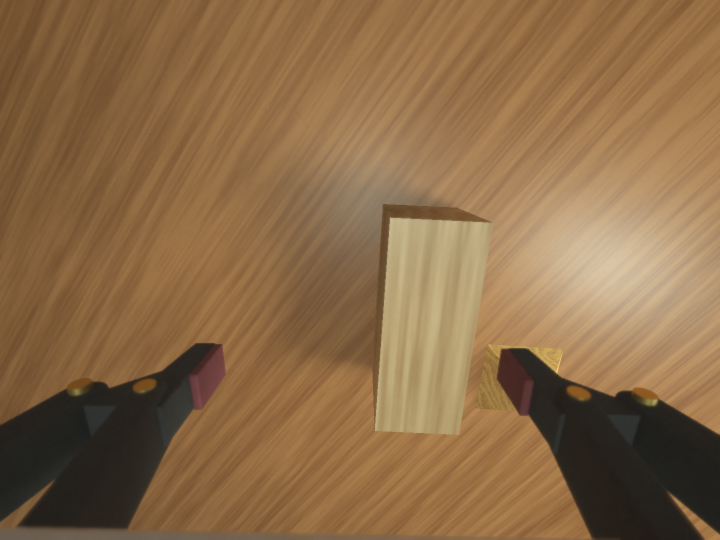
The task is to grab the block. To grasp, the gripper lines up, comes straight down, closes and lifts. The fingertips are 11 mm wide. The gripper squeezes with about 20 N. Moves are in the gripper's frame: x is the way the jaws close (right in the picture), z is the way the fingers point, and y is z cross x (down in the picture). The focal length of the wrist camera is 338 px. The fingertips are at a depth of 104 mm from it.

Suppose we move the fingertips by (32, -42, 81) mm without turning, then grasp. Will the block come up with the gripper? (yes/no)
no

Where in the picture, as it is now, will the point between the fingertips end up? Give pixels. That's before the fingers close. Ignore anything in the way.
(427, 200)

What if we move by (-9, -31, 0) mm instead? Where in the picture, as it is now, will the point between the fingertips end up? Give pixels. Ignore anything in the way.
(330, 262)

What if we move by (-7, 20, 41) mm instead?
(344, 350)

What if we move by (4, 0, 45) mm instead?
(370, 304)

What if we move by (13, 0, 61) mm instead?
(388, 292)
